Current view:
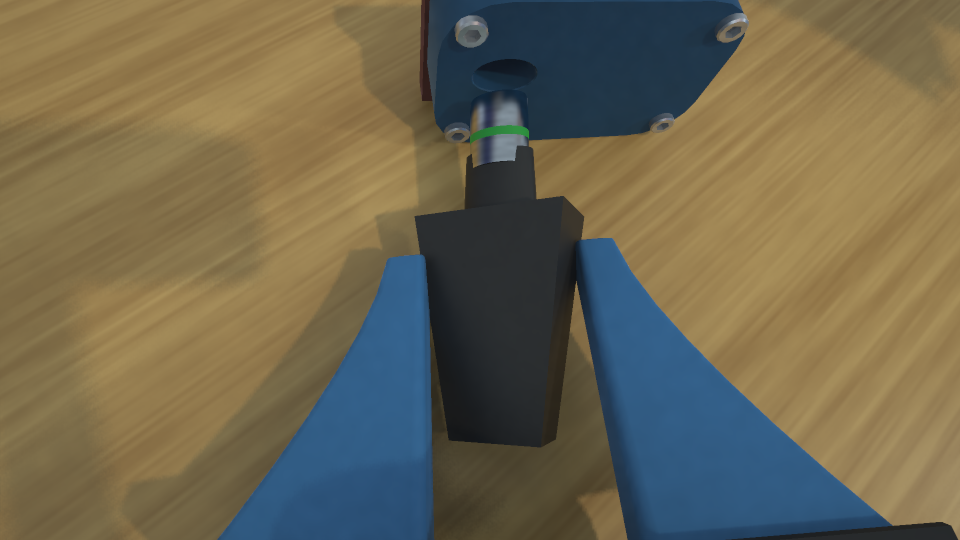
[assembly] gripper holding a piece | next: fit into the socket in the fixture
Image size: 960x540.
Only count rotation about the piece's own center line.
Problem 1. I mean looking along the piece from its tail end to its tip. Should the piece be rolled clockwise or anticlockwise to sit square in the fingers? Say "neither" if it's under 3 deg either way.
clockwise
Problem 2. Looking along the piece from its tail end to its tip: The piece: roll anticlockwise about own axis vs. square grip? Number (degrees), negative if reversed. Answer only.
+23.4
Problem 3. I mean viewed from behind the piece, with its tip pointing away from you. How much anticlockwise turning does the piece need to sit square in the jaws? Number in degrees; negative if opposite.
-23.4
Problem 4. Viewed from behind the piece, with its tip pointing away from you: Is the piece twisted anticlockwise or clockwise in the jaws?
anticlockwise
